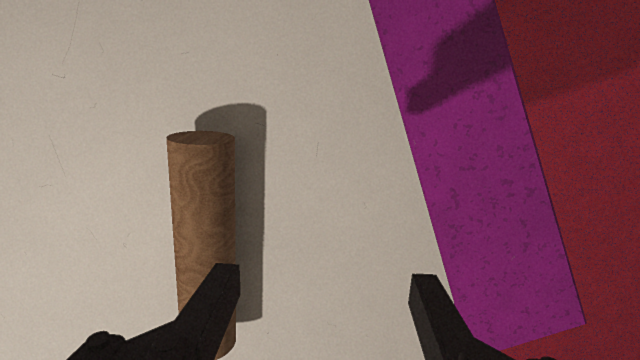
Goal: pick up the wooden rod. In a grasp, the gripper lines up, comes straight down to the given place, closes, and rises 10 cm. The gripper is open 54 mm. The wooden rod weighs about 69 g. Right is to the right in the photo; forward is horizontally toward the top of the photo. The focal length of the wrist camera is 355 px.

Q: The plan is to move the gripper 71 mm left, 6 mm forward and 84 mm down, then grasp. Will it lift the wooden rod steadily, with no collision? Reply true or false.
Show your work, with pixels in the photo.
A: Open fingertips: (149, 177) and (247, 181)
Their height above the table: 14 mm
Way in: clear.
The fingers overlap it by 19 mm from their tips.
Width at the pads: 32 mm
Once gripped, the pads press on it head-on.
Weight: about 69 g
Center of mass: (205, 249), 41 mm horizontally from the middle of where it's gripped
The pads can hold that.
Answer: true

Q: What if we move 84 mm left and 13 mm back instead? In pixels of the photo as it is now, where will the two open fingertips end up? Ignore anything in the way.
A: (0, 307) and (156, 315)

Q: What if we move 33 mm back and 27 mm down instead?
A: (262, 308) and (390, 315)

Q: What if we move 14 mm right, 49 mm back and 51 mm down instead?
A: (301, 304) and (409, 310)

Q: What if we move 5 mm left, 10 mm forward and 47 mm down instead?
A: (255, 196) and (378, 202)

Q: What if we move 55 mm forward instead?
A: (225, 103) and (426, 111)

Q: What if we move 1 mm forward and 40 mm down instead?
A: (262, 222) and (390, 228)

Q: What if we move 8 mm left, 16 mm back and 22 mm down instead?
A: (237, 282) and (375, 290)
